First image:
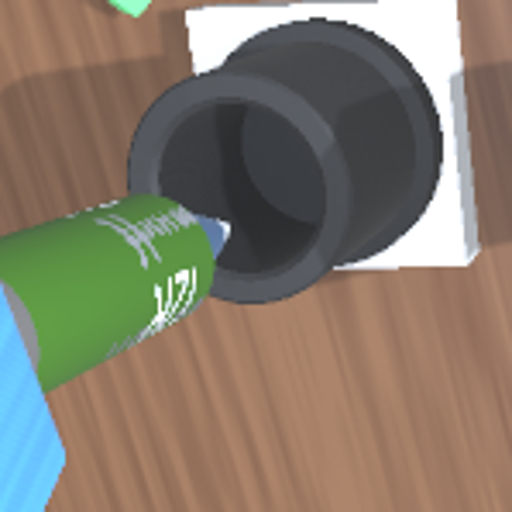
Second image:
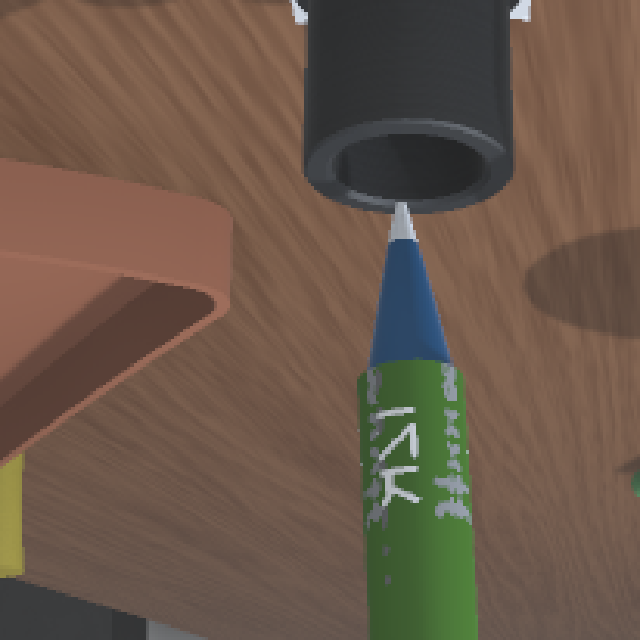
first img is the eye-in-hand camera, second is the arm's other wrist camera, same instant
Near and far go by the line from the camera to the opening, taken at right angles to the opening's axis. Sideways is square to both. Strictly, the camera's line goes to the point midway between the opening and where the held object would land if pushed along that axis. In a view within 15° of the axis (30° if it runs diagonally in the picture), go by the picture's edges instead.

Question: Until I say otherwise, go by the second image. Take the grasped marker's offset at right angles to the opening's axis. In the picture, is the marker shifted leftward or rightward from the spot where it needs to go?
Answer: It's shifted leftward.
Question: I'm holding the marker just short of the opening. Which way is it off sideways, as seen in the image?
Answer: Left.
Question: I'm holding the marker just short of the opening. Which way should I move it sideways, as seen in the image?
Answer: Right.
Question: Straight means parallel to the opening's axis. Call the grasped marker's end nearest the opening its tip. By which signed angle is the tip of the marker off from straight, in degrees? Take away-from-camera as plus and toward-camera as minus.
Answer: +4.0°
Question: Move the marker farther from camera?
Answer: No
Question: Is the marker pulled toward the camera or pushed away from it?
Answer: pushed
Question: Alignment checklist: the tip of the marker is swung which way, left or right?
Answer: left
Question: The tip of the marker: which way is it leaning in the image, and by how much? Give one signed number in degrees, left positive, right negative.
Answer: 2.6°
